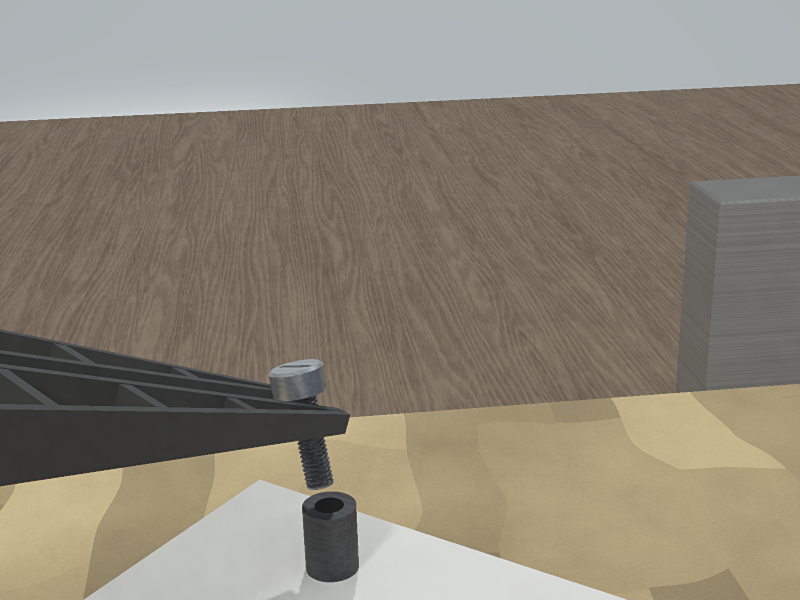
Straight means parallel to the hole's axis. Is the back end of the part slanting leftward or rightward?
It slants leftward.
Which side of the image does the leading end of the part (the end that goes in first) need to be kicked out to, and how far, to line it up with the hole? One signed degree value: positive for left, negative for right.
8.3°
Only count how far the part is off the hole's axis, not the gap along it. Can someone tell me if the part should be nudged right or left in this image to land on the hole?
It should be nudged right.
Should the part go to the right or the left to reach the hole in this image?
The right
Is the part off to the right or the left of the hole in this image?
The left
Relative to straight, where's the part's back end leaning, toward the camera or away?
It's leaning away from the camera.
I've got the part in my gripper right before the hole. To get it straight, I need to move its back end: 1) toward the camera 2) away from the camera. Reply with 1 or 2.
1
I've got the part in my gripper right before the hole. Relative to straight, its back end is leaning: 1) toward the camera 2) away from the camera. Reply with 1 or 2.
2
